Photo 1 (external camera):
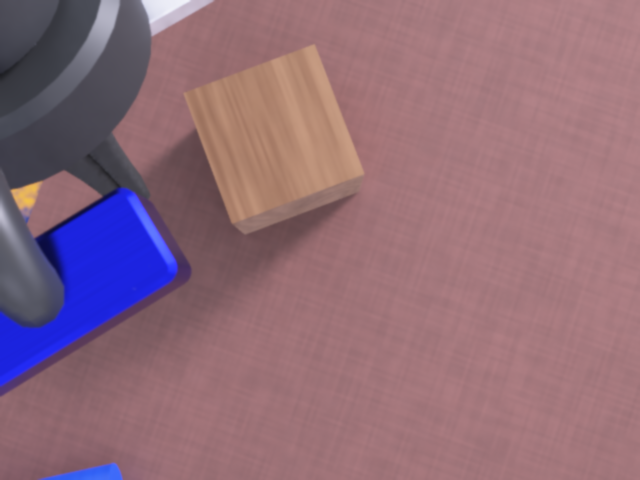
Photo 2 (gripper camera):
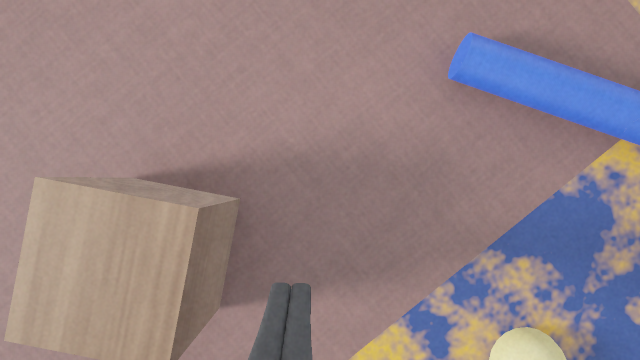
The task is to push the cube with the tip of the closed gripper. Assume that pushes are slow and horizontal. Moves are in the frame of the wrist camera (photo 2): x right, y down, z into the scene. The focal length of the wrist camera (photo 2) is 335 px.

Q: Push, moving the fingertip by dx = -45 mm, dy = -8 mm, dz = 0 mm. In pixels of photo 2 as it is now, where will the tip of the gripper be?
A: [162, 273]

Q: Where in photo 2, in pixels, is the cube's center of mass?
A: [145, 255]

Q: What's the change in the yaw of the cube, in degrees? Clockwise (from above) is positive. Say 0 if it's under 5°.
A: 0

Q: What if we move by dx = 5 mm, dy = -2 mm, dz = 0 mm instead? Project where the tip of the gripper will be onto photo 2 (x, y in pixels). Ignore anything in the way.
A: [305, 291]
